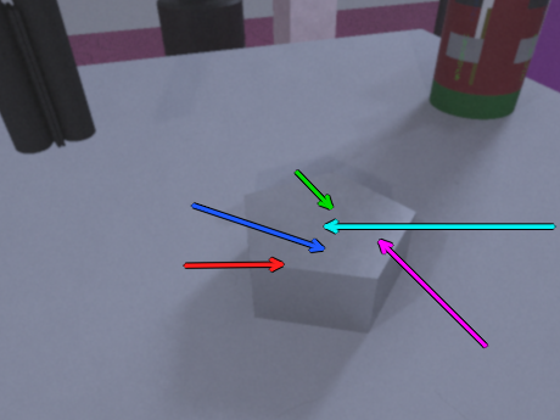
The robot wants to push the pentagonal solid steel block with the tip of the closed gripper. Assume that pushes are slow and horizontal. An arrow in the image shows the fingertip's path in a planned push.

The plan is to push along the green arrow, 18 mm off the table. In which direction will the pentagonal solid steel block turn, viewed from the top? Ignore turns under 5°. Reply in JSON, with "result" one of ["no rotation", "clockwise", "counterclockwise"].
{"result": "clockwise"}
